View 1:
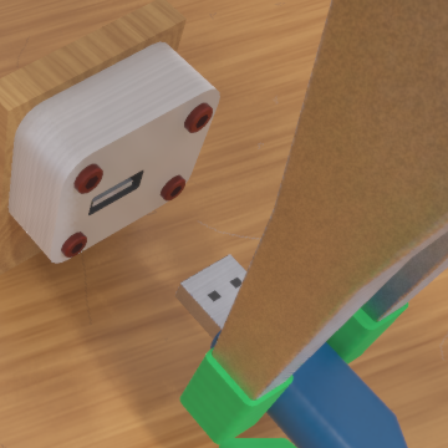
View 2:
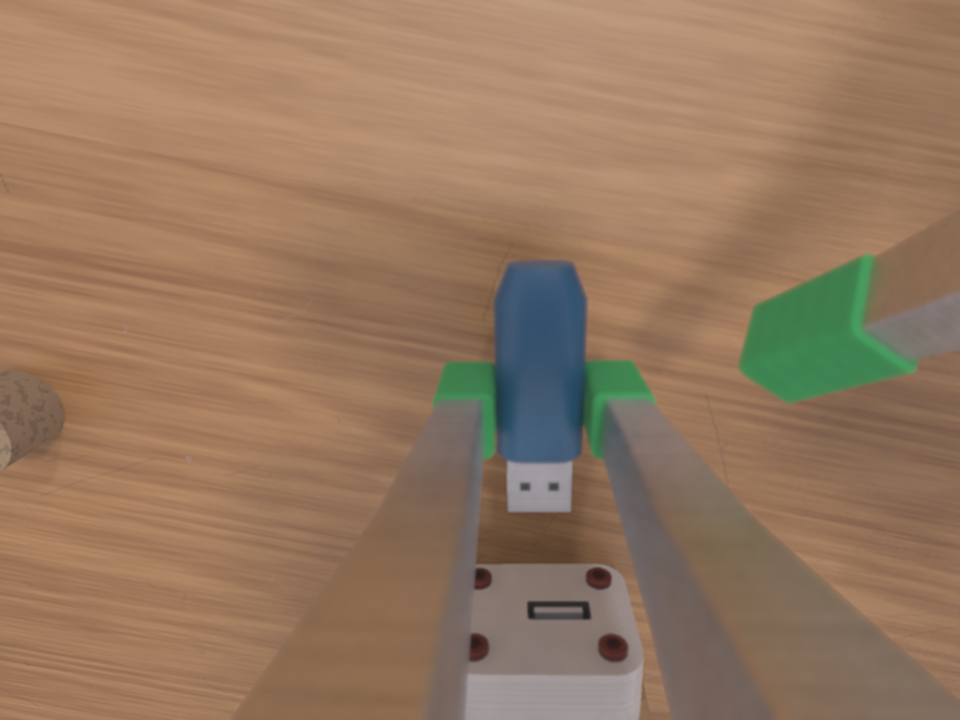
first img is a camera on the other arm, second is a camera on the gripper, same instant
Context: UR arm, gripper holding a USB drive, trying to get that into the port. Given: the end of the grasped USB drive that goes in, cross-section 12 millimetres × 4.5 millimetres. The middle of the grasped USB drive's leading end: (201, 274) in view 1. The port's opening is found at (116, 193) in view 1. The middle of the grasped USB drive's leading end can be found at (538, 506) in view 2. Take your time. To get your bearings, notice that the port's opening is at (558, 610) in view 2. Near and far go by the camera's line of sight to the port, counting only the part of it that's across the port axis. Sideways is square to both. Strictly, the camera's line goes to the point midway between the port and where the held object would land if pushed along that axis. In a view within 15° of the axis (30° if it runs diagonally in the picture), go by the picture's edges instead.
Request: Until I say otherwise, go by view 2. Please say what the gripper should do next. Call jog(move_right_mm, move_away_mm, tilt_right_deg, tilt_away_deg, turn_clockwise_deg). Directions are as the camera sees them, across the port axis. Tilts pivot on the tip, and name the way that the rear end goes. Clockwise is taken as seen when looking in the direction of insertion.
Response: jog(3.8, -3.2, -1, -1, 0)
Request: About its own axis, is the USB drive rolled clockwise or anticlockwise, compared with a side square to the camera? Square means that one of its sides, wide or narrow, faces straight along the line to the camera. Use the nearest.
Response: Anticlockwise
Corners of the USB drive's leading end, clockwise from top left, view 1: (180, 282), (230, 252), (222, 267), (173, 296)
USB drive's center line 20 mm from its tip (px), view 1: (273, 352)
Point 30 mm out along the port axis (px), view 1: (220, 302)
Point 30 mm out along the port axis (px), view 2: (559, 480)
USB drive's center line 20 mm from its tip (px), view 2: (539, 411)
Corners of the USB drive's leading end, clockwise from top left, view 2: (507, 499), (568, 499), (571, 512), (507, 512)
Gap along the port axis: 22.3 mm
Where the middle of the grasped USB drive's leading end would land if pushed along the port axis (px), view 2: (539, 597)
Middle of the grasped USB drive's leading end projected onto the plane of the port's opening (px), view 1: (127, 196)
